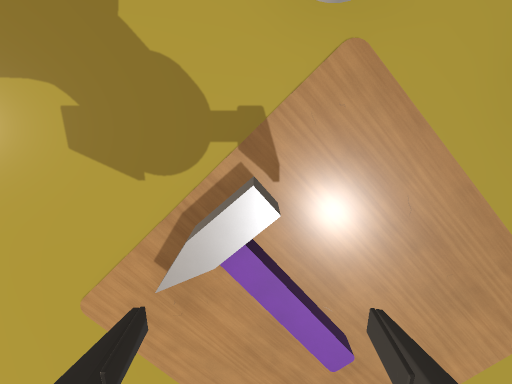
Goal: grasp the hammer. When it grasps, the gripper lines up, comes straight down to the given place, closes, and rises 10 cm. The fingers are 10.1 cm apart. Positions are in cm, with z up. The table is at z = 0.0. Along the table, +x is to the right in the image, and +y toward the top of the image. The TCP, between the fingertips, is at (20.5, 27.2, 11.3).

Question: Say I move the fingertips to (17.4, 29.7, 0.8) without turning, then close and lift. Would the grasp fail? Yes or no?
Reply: Yes

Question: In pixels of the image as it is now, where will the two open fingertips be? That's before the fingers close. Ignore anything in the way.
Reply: (157, 197) and (280, 198)

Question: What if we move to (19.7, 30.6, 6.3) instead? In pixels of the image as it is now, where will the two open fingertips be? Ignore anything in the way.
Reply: (160, 210) and (328, 211)

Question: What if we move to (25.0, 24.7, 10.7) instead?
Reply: (245, 351) and (446, 353)

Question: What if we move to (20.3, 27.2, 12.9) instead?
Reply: (124, 349) and (380, 351)
